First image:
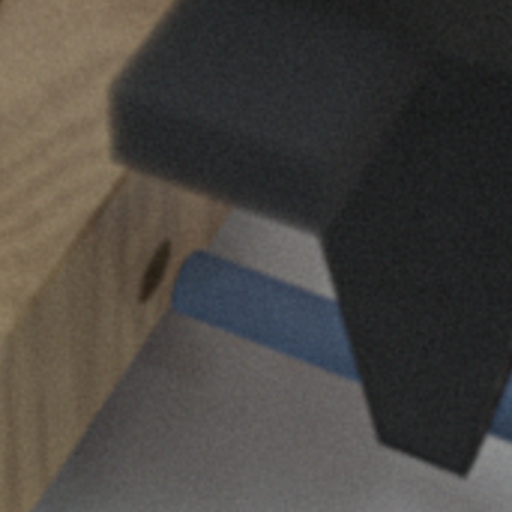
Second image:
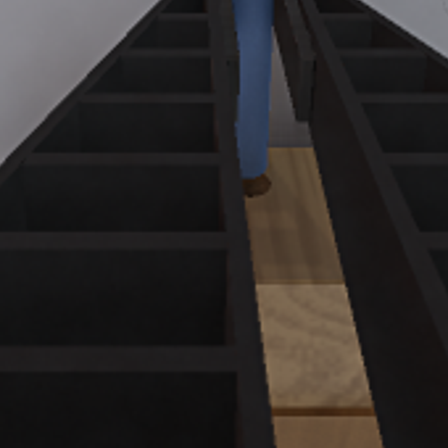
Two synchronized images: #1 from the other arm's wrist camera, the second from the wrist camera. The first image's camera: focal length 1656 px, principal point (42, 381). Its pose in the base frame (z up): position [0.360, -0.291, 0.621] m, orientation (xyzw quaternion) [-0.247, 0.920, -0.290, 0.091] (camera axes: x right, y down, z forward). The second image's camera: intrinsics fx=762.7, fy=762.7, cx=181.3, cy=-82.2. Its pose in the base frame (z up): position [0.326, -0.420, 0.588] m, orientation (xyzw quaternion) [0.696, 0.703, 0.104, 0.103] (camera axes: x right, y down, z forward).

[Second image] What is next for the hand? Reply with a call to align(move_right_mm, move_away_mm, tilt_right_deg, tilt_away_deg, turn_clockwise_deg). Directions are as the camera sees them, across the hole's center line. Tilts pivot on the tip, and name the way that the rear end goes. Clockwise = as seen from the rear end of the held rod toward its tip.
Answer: align(0.7, 0.1, 0, 3, 0)
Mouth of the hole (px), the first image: (155, 272)
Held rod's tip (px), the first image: (184, 279)
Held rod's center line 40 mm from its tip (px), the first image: (498, 400)
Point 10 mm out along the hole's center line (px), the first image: (228, 303)
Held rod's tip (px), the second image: (245, 166)
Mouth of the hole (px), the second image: (248, 182)
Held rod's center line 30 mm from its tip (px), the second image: (249, 24)
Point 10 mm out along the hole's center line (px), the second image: (249, 137)
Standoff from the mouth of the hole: 4 mm
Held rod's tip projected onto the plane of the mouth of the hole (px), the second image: (244, 182)
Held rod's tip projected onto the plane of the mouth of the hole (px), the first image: (157, 267)
